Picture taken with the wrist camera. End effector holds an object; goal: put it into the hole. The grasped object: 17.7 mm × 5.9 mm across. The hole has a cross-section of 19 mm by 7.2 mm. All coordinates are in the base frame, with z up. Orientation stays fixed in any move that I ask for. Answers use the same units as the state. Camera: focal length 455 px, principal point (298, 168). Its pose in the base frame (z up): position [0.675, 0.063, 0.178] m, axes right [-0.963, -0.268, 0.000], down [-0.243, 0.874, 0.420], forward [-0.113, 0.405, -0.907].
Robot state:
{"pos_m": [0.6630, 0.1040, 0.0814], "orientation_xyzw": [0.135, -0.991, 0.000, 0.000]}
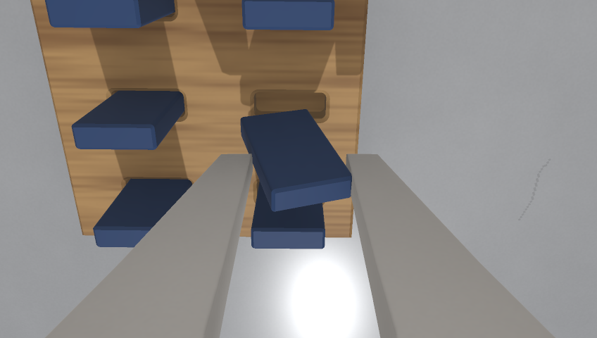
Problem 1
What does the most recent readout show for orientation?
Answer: [0.135, -0.991, 0.000, 0.000]
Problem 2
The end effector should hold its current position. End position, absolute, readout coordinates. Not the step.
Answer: [0.6630, 0.1040, 0.0814]
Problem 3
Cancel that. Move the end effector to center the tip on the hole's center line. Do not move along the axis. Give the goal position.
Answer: [0.6599, 0.1003, 0.0814]
